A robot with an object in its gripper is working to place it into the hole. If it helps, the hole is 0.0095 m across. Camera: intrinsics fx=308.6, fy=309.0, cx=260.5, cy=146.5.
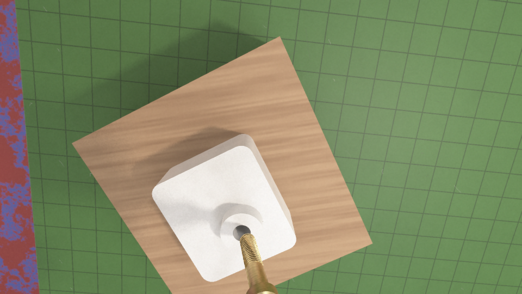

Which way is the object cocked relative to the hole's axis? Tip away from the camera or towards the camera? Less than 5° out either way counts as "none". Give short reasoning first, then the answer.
Tip at (247, 240)
30 mm back along its center line: (257, 279)
If it were straight, that would be at (245, 280)
The difference has a component of 0.8 px towards the camera
At about 2.15 px/mm, that's 0.8 / 2.15 = 0.4 mm
Its tail end leans asin(0.4 / 30) = 1° that way, so its tip points away from the camera
=> none

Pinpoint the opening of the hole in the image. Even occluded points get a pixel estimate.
(241, 233)

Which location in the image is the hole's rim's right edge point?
(250, 233)

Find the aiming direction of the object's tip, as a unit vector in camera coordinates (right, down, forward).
[-0.18, -0.24, 0.95]

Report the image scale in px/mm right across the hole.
1.9

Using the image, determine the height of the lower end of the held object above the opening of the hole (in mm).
8.9 mm

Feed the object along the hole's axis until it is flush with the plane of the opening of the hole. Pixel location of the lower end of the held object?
(247, 230)

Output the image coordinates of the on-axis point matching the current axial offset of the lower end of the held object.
(241, 242)
